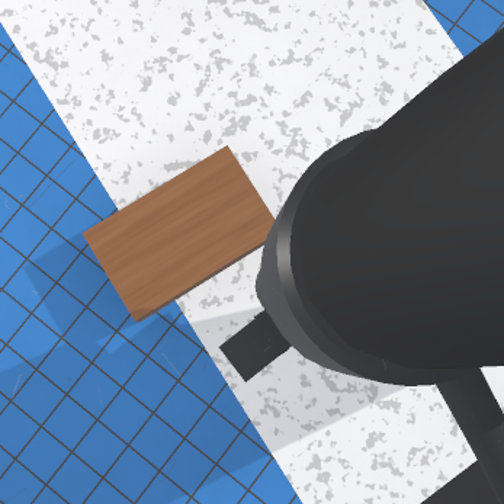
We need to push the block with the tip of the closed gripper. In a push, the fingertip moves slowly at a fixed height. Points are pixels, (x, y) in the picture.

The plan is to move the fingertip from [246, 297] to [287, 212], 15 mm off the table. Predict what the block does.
It slides, and turns counterclockwise by about 10° (seen from above).
